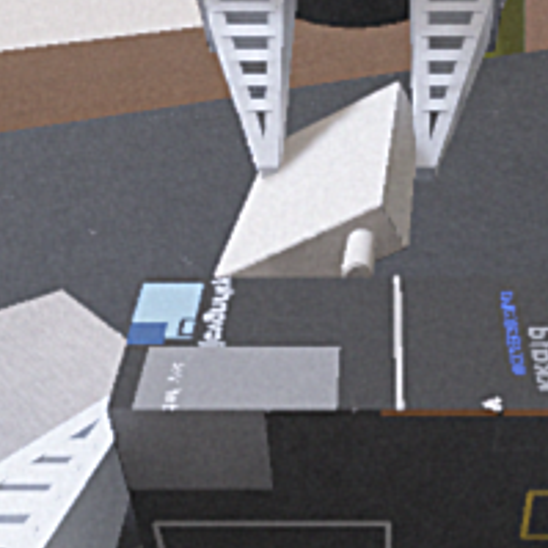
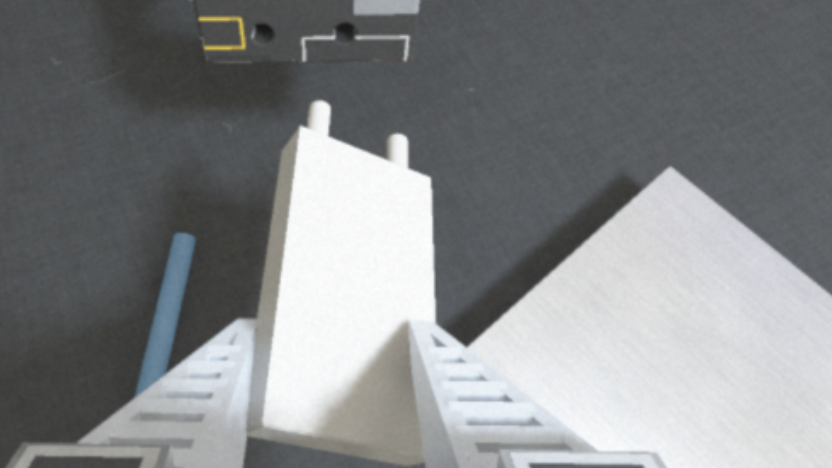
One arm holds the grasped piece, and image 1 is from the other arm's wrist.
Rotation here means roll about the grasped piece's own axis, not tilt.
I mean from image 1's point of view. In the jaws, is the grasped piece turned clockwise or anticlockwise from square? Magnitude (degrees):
28° anticlockwise
